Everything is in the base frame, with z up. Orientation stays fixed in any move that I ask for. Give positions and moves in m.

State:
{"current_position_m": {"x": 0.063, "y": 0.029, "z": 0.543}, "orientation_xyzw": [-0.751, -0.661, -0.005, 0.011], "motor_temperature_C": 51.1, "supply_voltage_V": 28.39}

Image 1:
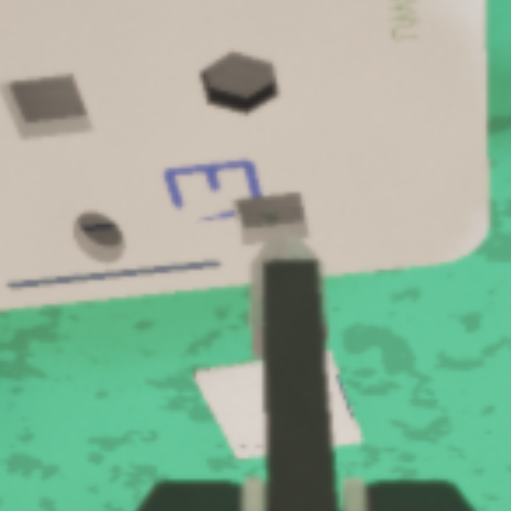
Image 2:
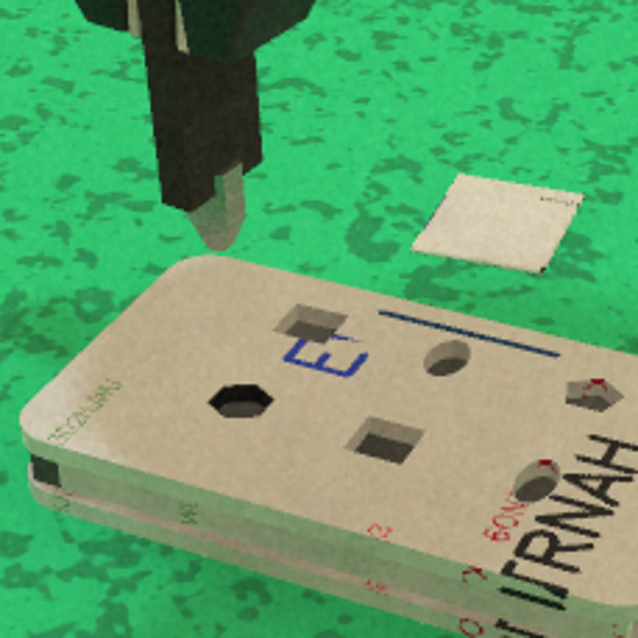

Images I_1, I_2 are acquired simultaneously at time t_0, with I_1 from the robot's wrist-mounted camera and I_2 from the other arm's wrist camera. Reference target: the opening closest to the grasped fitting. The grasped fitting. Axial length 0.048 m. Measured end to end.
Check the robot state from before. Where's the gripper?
{"x": 0.063, "y": 0.029, "z": 0.543}
